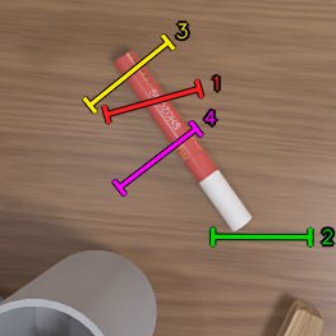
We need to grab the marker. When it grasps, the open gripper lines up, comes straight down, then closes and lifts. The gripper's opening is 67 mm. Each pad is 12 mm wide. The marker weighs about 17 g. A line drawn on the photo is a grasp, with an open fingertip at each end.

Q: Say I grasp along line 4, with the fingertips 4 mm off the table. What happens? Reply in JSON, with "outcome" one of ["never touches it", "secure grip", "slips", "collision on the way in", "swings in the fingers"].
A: {"outcome": "secure grip"}
